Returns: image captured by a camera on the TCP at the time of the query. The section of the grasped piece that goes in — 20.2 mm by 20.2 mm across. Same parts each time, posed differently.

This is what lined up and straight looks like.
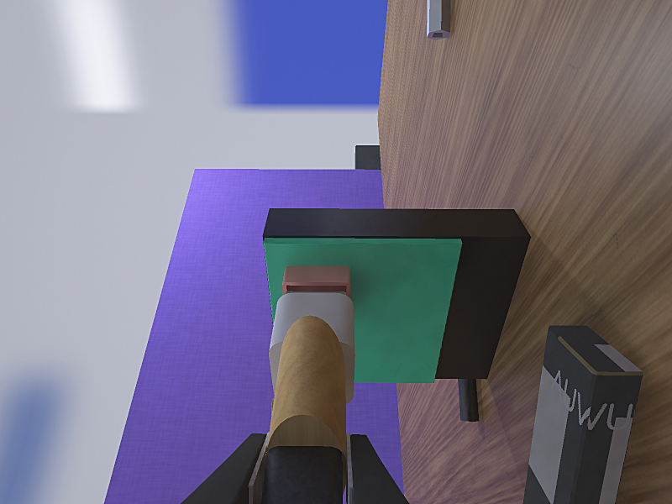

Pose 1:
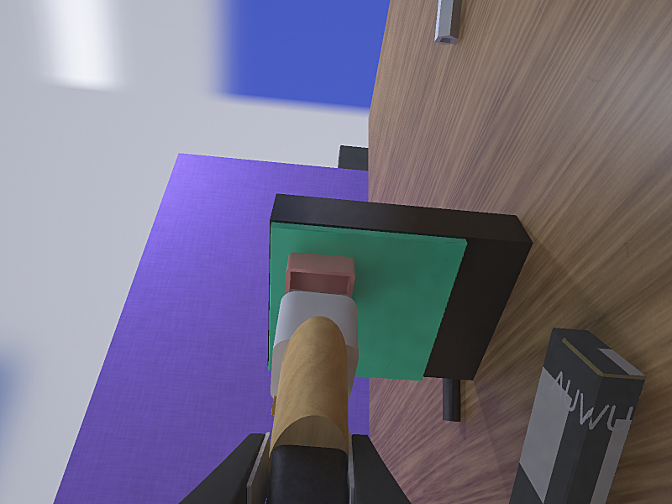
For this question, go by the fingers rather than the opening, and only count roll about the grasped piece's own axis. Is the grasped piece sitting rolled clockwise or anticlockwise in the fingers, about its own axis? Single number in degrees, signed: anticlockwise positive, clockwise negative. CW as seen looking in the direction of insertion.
-7.0
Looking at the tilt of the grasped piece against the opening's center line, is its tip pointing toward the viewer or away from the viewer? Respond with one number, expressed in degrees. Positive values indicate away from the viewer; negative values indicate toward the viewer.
0.0
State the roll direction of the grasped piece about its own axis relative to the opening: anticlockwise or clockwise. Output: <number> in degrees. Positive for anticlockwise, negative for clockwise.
-1.4
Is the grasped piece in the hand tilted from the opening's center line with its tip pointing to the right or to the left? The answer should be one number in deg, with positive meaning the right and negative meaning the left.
0.0
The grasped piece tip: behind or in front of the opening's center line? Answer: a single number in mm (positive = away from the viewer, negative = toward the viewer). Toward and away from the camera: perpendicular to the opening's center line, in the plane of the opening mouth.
3.7
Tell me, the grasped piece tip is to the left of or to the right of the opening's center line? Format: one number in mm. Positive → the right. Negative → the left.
-0.2
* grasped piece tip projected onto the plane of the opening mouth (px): (317, 304)

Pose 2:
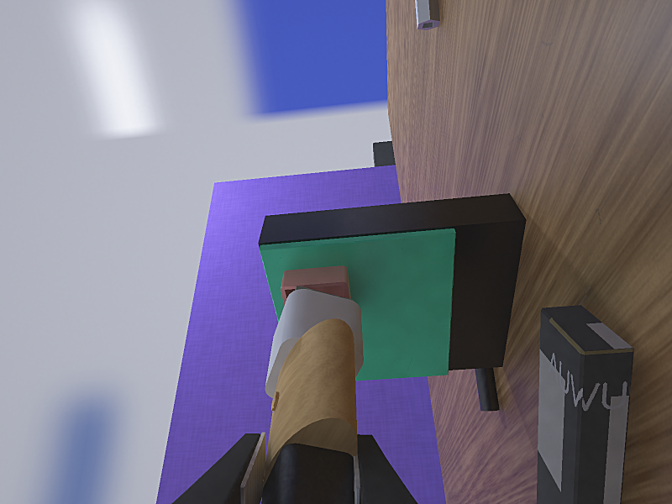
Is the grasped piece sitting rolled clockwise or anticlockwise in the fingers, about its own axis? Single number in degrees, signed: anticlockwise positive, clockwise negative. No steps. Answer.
-18.1
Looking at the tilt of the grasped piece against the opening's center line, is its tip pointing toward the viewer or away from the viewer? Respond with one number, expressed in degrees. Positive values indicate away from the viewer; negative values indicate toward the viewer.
0.0
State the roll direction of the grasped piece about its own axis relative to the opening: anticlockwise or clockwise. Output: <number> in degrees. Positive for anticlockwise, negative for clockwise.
-24.5
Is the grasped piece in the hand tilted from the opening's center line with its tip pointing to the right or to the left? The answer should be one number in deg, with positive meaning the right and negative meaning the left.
0.0
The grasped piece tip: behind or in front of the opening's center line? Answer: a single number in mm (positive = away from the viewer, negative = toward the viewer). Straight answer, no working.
-1.9
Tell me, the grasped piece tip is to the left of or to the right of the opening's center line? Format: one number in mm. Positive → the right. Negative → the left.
-0.3
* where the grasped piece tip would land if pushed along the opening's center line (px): (317, 305)

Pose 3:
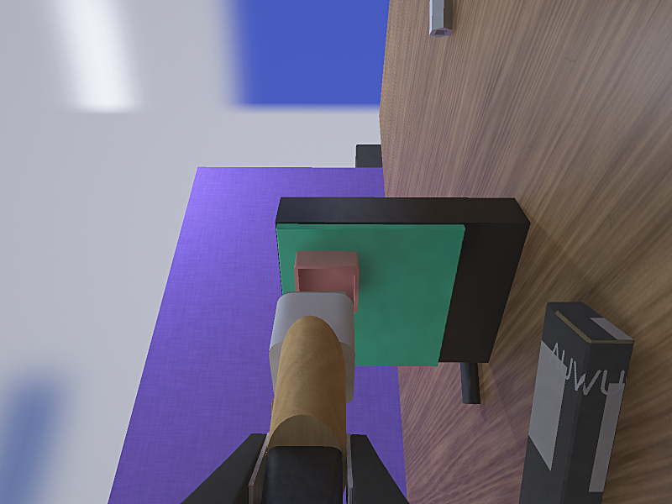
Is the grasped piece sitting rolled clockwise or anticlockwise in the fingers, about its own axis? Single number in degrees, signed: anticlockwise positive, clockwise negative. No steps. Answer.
0.0
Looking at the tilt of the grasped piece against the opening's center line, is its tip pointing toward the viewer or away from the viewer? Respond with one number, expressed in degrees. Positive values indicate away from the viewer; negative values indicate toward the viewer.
0.0
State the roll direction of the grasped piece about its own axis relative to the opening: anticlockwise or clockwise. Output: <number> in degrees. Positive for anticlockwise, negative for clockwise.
0.0
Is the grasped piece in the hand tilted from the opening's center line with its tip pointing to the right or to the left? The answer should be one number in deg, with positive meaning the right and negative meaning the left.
0.0
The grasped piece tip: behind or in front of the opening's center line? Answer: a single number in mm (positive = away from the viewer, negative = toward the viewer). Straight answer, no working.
-0.1
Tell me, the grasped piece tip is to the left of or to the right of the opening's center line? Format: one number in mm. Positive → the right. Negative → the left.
-3.2
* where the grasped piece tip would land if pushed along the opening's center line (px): (318, 289)

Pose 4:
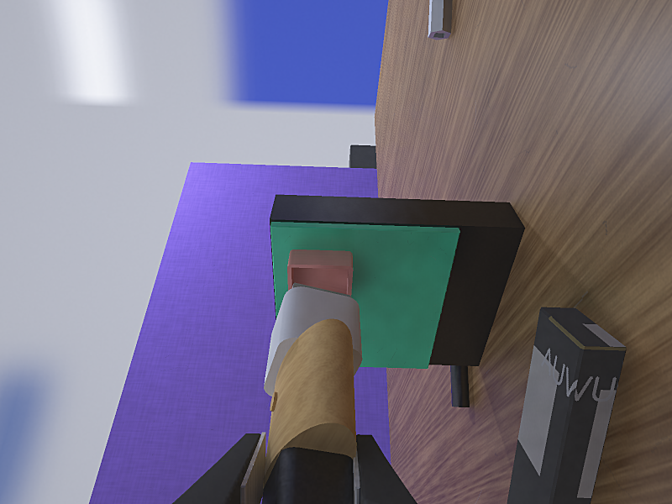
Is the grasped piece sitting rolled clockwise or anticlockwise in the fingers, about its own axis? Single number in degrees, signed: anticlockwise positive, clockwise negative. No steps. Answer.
-17.3
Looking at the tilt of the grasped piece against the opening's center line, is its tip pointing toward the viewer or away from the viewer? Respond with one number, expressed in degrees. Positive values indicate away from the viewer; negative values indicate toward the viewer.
-2.2
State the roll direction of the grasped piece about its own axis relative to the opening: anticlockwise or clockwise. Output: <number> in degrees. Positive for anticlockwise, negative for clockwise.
-15.4
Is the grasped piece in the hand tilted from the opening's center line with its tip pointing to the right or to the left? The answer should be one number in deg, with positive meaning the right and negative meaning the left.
-0.8
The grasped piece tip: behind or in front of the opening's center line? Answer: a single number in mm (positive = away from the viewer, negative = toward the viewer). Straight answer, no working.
-1.3
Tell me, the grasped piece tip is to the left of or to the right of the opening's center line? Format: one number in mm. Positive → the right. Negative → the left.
-1.4
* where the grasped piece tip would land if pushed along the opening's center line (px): (316, 287)

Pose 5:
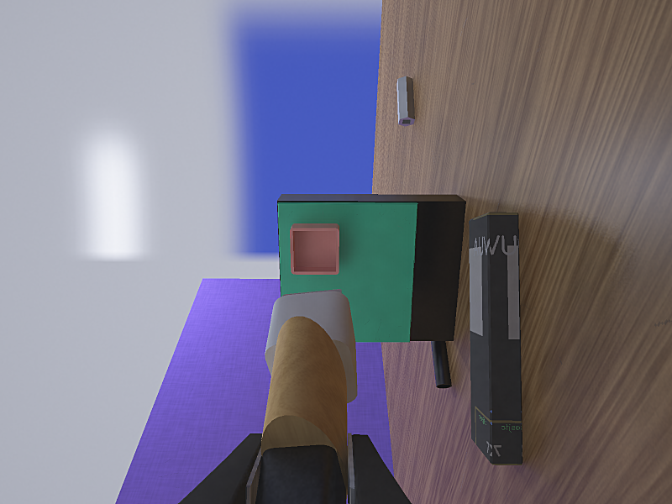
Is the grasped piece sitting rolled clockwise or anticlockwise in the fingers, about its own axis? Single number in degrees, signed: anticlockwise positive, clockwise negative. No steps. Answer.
7.8
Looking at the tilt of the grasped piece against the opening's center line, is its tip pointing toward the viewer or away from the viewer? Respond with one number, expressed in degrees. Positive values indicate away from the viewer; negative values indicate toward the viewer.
-18.4
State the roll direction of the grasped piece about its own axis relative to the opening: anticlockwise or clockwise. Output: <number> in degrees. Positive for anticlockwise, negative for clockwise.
7.8
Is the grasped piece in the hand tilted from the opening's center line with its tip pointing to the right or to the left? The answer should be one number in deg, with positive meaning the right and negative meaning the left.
-2.5
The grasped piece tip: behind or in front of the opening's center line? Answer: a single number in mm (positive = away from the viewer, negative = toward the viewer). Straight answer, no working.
1.9
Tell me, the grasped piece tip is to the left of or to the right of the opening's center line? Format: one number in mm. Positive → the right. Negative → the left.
4.3
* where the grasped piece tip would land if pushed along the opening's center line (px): (322, 256)
